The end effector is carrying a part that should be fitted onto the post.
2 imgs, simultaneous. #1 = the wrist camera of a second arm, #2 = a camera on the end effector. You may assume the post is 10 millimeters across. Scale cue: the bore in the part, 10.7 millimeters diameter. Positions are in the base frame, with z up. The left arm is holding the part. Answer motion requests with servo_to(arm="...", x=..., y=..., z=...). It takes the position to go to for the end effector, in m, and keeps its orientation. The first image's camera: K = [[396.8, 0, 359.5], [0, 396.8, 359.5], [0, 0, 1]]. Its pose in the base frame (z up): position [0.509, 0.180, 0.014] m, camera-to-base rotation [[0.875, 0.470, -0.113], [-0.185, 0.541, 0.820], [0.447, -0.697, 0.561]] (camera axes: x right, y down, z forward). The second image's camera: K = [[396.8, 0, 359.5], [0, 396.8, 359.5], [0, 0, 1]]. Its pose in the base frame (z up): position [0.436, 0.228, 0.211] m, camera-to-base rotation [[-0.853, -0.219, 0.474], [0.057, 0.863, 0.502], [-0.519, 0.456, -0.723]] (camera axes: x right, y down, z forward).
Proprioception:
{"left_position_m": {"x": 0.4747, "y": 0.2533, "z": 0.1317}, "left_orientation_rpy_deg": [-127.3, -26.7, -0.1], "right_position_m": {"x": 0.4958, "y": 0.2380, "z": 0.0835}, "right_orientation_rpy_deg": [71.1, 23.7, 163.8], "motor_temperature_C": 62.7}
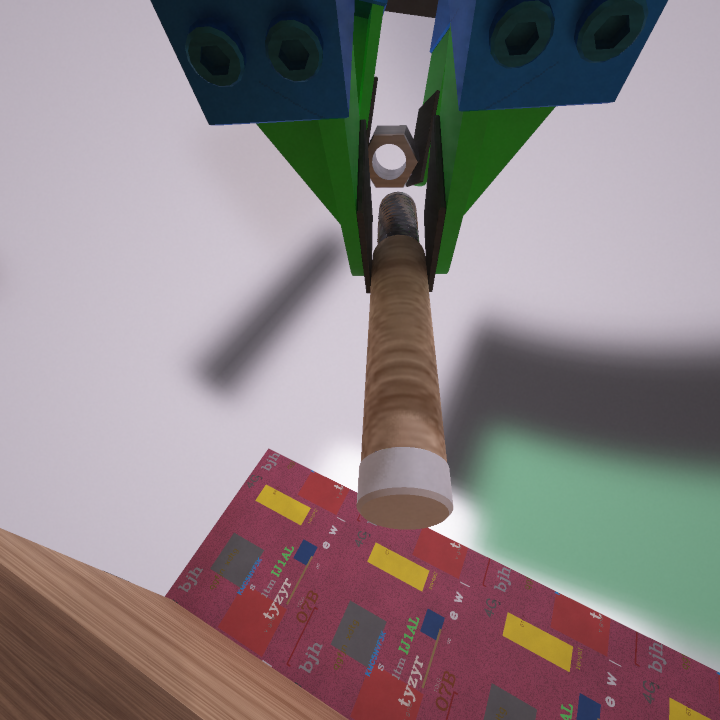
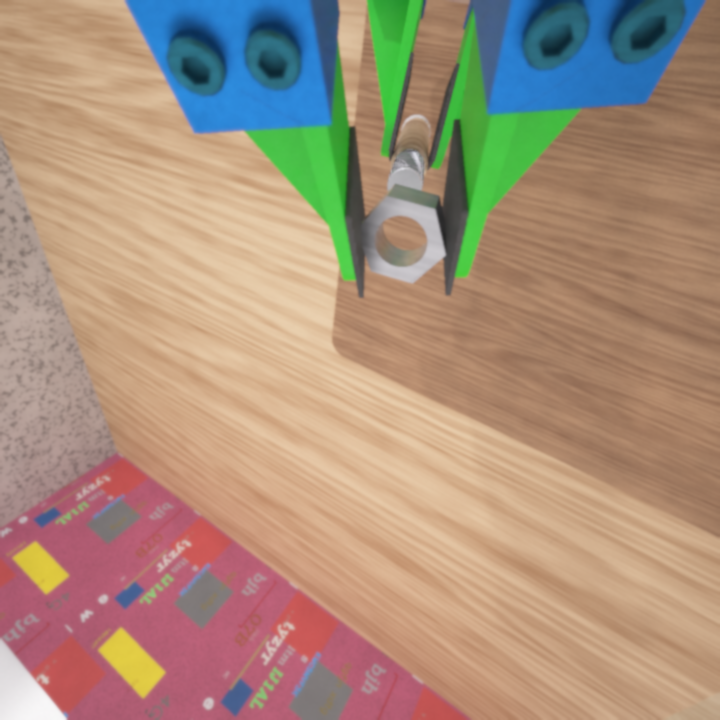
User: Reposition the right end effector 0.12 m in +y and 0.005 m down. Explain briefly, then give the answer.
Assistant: Now at {"x": 0.4958, "y": 0.2380, "z": 0.0835}
Move by {"x": 0.0000, "y": 0.1200, "z": -0.0050}
x: 0.4958 + 0.0000 = 0.4958
y: 0.2380 + 0.1200 = 0.3580
z: 0.0835 - 0.0050 = 0.0785
Answer: servo_to(arm="right", x=0.4958, y=0.3580, z=0.0785)
